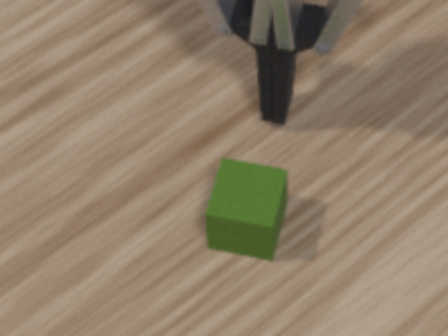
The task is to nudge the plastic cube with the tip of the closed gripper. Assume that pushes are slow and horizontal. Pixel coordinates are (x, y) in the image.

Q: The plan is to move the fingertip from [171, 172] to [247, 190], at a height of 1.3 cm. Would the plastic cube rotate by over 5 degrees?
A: Yes.
